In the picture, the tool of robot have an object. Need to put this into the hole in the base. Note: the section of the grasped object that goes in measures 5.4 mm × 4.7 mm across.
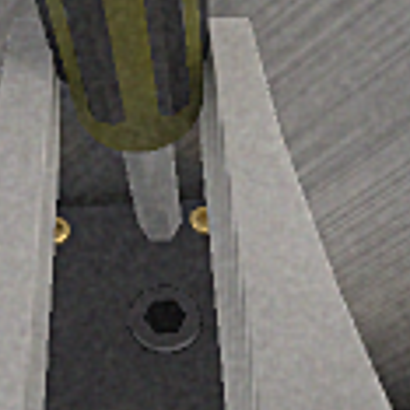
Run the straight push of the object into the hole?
Not yet. Swing the object's rear end 3 degrees right and 13 degrees away from the camera, pivoting on its tip. Turn it 4 degrees counterclockwise, as seen from its rear end. Shift the object 0.7 mm right and 0.7 mm towards the camera. Then guide it straight in.
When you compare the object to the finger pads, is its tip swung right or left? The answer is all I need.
Right
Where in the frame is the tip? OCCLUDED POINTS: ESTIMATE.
[160, 223]
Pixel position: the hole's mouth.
[165, 316]
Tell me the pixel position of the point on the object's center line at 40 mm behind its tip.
[133, 65]
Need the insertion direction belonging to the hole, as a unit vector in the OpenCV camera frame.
[0.03, 0.68, 0.73]
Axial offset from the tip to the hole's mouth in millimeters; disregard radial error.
21.2 mm
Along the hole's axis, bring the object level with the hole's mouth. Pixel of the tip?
[160, 311]
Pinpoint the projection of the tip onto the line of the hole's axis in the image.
[165, 228]
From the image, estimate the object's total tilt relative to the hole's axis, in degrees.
14 degrees
